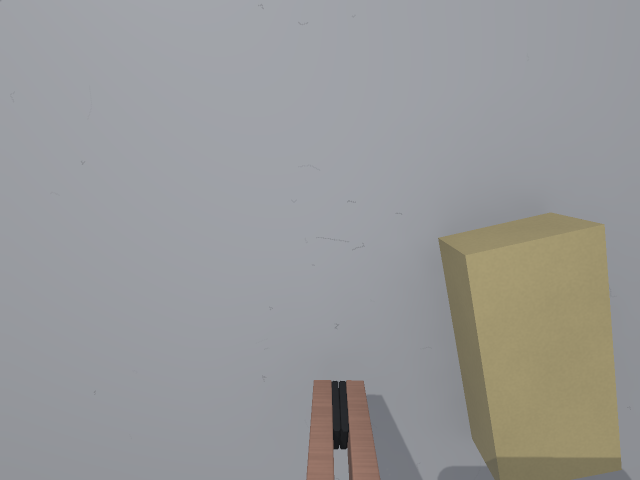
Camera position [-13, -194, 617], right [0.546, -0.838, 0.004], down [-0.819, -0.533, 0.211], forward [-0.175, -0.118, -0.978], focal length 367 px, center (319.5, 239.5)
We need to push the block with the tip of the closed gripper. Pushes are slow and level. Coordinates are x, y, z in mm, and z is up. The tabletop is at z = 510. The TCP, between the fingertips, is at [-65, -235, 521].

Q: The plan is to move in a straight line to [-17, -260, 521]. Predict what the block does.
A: It slides, and turns clockwise by about 25° (seen from above).

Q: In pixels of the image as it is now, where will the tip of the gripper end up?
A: [506, 305]

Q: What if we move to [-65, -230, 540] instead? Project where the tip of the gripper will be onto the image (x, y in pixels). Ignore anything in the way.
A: [325, 429]
